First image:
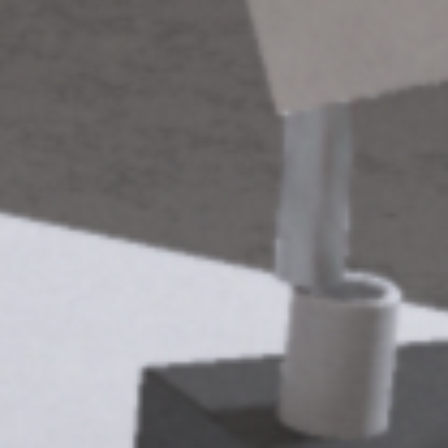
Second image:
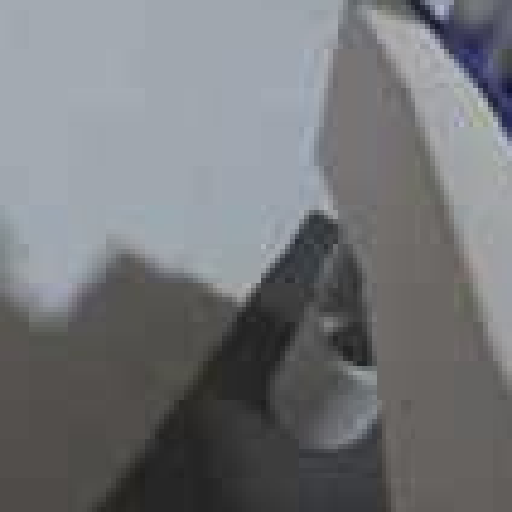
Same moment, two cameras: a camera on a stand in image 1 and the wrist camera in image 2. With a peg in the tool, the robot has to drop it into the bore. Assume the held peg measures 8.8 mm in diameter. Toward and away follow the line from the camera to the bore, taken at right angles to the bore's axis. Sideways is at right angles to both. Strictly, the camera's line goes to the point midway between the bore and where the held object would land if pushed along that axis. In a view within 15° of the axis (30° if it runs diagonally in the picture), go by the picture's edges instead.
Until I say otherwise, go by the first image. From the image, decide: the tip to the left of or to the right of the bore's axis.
Left

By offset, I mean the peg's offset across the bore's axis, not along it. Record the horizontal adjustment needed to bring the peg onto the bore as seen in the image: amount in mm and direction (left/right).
4.8 mm right

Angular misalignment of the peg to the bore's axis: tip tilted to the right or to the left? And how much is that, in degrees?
Right, 1°

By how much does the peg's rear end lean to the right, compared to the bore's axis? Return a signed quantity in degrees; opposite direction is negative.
-1

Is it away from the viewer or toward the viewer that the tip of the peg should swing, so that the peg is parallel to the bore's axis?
Away

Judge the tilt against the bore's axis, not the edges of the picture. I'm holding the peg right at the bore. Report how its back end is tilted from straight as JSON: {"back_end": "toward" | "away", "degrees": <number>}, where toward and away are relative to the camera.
{"back_end": "away", "degrees": 3}
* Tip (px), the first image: (308, 278)
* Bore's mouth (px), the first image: (346, 287)
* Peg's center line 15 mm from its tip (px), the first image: (317, 164)
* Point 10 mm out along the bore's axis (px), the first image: (354, 212)
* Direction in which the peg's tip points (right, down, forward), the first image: [-0.05, 0.97, 0.24]
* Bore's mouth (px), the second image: (367, 327)
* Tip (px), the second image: (352, 290)
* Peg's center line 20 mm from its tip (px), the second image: (410, 184)
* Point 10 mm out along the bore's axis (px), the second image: (394, 281)
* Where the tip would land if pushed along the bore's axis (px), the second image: (351, 292)
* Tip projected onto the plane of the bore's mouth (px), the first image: (308, 281)

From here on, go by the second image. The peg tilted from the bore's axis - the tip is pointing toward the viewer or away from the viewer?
Toward

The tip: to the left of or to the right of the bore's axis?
Left
